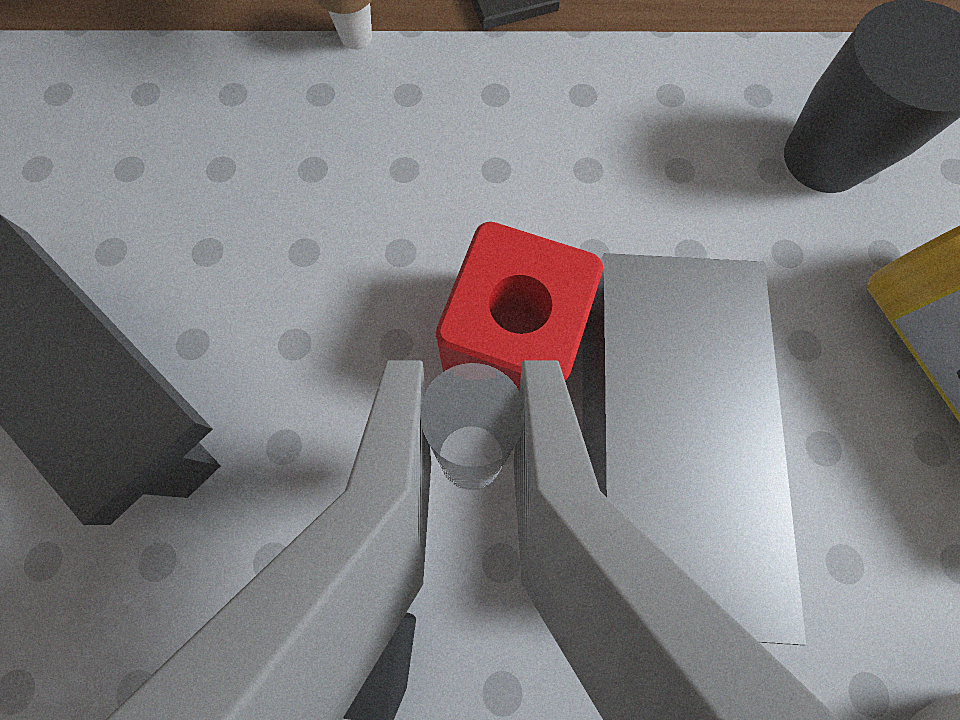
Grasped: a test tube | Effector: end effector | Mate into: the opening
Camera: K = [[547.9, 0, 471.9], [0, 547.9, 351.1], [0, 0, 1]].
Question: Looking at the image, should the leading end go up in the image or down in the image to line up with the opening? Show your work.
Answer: Leading end at (471, 458), opening at (520, 303)
Gap along the axis ≈ 0.2 mm
Pushed straight in, it lands at (471, 458)
Its miss has a component of 154.3 px down in the image
Scale that way ≈ 4.65 px/mm
Offset = 154.3 / 4.65 = 33.2 mm
Answer: up
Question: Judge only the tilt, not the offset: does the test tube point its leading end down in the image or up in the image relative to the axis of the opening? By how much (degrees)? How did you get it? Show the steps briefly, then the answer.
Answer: Leading end at (471, 458)
30 mm back along its center line: (472, 435)
If it were straight, that would be at (470, 435)
The difference has a component of 0.8 px up in the image
At about 6.8 px/mm, that's 0.8 / 6.8 = 0.1 mm
Its rear end leans asin(0.1 / 30) = 0° that way
Answer: 0°
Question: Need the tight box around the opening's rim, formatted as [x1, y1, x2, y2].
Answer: [488, 274, 552, 333]
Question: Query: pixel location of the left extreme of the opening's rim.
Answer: (488, 303)
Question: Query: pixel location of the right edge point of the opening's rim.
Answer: (552, 303)
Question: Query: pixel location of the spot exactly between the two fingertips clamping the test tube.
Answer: (472, 417)
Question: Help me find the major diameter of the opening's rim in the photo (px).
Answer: 64 px
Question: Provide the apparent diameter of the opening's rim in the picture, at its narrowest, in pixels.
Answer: 58 px
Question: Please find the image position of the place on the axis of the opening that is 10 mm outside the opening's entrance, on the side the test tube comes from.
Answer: (524, 284)
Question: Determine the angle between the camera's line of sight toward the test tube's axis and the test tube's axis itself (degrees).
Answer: 6°
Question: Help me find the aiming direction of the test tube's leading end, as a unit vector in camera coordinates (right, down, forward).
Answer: [-0.01, 0.30, 0.95]
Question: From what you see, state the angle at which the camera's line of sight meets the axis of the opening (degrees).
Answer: 23°
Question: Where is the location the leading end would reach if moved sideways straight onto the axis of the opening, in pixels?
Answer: (520, 303)
